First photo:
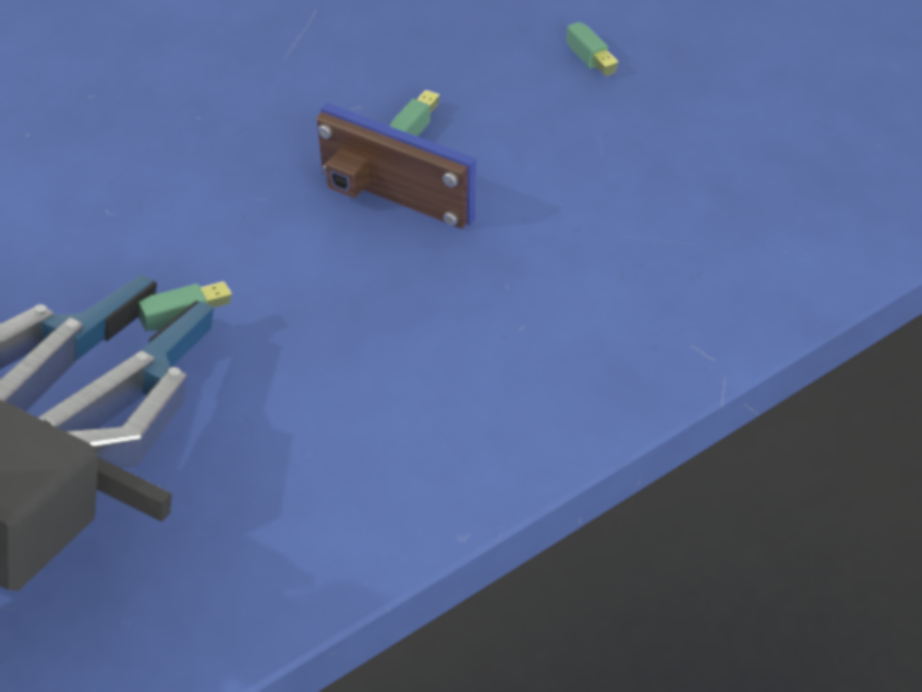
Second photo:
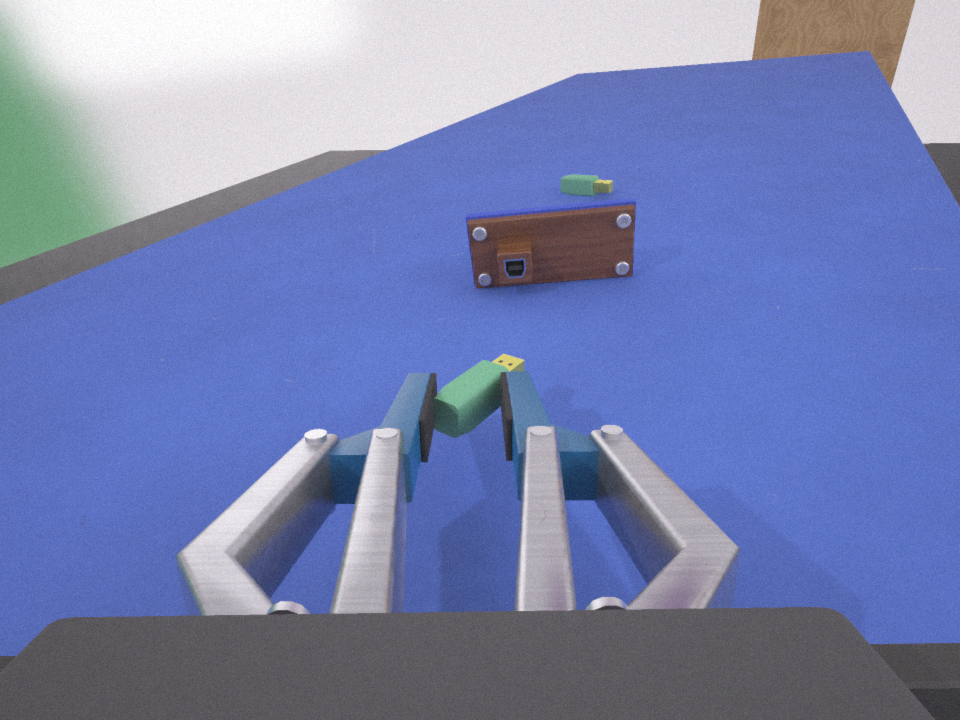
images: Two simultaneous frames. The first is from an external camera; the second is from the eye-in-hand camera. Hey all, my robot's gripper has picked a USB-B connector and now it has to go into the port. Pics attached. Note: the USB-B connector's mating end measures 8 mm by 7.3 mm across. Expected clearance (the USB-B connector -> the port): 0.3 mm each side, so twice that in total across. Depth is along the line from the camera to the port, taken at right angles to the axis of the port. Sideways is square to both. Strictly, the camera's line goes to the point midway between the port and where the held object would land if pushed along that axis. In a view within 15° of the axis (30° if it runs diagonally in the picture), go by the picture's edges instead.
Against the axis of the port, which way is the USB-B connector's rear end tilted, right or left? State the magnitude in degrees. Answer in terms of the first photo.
left, 29°
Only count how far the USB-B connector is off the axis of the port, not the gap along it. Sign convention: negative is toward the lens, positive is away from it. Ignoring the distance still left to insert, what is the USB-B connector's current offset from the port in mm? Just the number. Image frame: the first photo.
-2.2
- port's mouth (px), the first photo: [340, 181]
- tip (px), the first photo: [227, 293]
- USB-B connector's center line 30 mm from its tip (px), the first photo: [161, 311]
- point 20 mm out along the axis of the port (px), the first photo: [316, 206]
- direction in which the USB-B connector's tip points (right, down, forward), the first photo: [0.85, -0.27, 0.46]
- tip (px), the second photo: [513, 366]
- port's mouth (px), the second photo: [515, 268]
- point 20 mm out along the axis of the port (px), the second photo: [514, 286]
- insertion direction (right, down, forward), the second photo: [0.06, -0.55, 0.83]
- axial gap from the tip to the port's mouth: 87.3 mm
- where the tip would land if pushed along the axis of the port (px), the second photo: [514, 263]
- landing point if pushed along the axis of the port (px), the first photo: [339, 177]
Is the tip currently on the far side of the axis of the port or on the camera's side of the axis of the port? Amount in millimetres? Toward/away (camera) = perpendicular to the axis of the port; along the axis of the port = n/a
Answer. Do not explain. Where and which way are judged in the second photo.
camera's side, 2.6 mm
